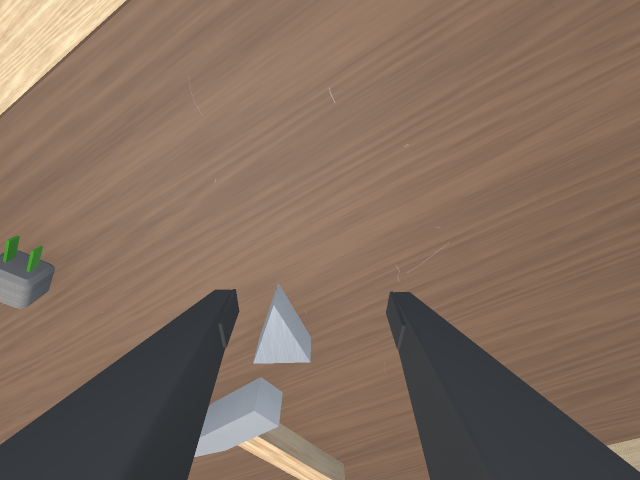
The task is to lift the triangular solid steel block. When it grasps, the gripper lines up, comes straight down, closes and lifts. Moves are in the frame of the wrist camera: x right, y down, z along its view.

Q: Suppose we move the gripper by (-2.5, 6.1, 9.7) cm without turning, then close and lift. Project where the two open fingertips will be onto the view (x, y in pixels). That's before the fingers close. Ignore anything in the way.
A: (243, 351) and (324, 352)

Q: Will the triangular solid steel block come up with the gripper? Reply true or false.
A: true

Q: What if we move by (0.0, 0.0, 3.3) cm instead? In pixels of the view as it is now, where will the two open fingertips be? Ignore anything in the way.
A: (256, 286) and (372, 288)

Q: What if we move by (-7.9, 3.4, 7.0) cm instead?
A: (152, 327) and (245, 328)

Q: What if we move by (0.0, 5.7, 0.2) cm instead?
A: (239, 436) and (386, 436)

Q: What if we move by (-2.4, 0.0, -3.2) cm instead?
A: (122, 324) and (334, 326)
